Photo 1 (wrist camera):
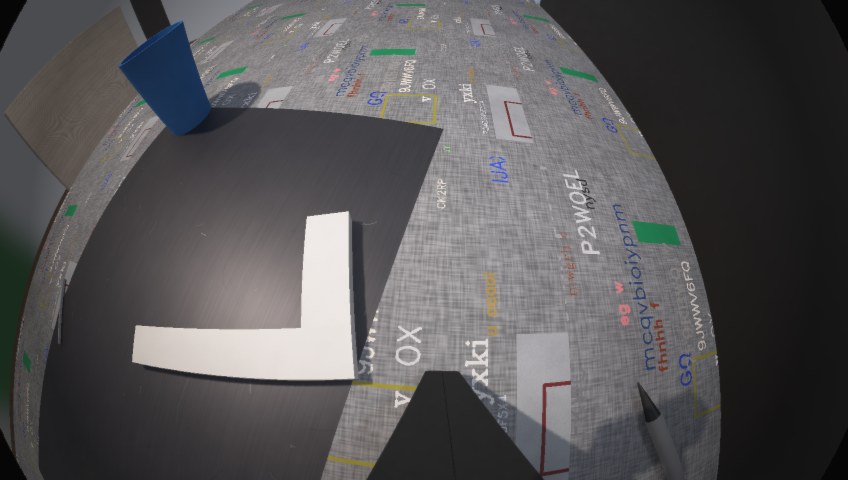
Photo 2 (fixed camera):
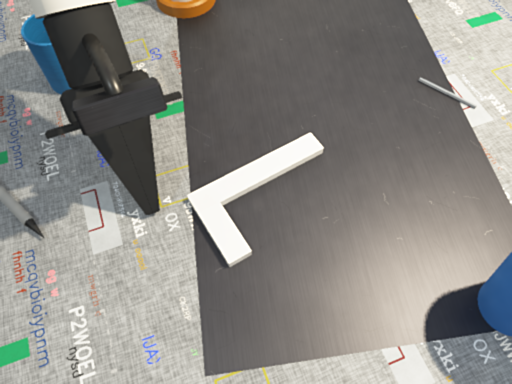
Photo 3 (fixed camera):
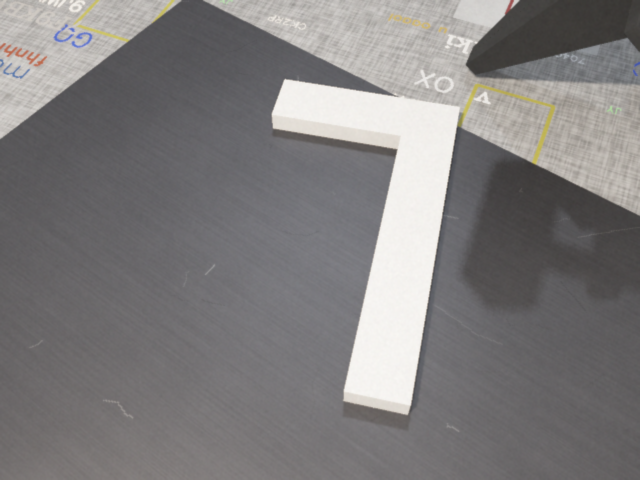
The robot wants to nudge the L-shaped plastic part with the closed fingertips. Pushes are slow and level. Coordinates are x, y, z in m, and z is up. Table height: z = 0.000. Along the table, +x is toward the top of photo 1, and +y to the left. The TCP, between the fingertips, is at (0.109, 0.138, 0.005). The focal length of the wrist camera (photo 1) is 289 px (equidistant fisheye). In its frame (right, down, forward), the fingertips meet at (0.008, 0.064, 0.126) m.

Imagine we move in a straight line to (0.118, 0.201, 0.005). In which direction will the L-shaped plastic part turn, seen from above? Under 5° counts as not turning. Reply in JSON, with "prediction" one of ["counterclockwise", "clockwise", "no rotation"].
{"prediction": "no rotation"}
